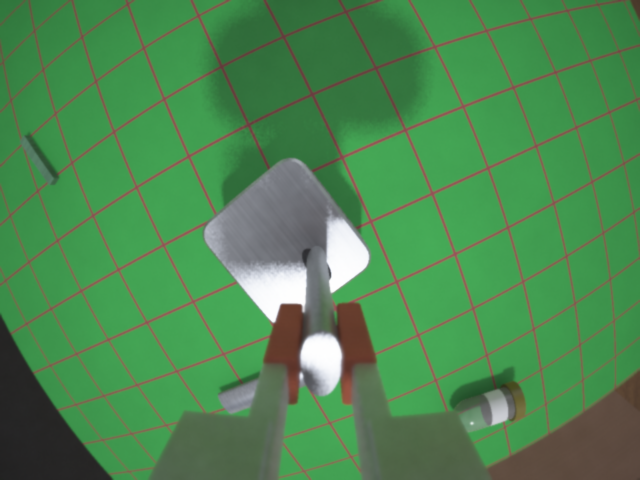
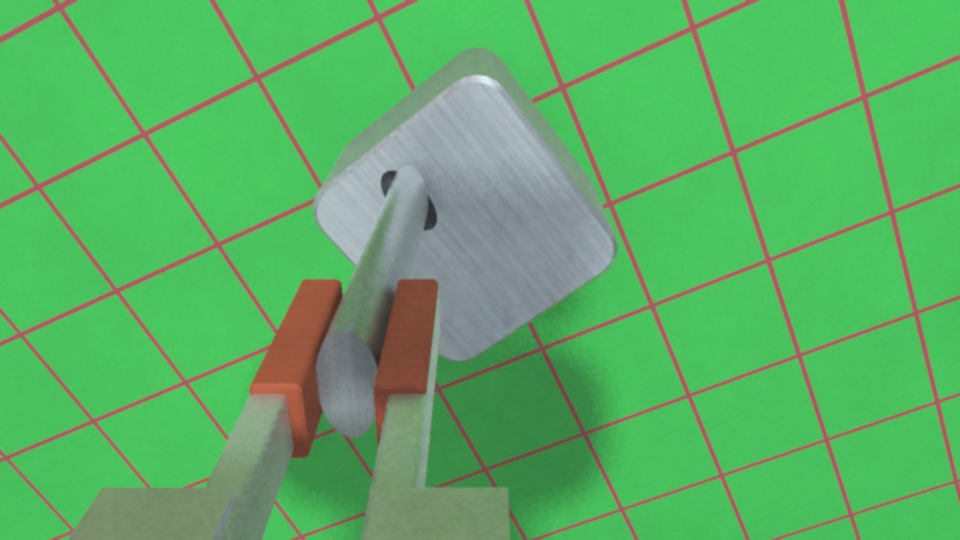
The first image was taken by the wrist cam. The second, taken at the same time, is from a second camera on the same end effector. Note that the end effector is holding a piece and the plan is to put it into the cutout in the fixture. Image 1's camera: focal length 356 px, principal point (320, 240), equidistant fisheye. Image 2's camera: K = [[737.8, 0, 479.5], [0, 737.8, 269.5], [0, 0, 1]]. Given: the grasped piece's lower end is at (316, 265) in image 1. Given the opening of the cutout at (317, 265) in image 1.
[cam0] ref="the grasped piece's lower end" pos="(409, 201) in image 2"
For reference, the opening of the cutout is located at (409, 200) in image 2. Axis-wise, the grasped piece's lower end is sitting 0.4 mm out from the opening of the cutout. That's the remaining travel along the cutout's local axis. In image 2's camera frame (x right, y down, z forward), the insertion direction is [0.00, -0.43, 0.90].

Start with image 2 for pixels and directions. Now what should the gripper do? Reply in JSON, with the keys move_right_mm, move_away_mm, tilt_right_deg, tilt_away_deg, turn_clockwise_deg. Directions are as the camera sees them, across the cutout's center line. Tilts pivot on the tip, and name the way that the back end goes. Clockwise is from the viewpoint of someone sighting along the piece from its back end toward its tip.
{"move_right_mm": 0.0, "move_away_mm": 0.0, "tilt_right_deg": 1, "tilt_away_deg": 1, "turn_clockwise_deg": -38}
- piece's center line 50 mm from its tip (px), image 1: (318, 304)
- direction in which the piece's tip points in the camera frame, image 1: [-0.02, -0.21, 0.98]
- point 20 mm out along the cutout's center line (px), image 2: (402, 228)
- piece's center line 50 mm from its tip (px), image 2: (383, 278)
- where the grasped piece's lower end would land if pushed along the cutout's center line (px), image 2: (409, 201)
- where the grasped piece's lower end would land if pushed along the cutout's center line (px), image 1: (316, 265)
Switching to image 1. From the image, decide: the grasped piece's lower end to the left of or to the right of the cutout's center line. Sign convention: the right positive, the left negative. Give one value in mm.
0
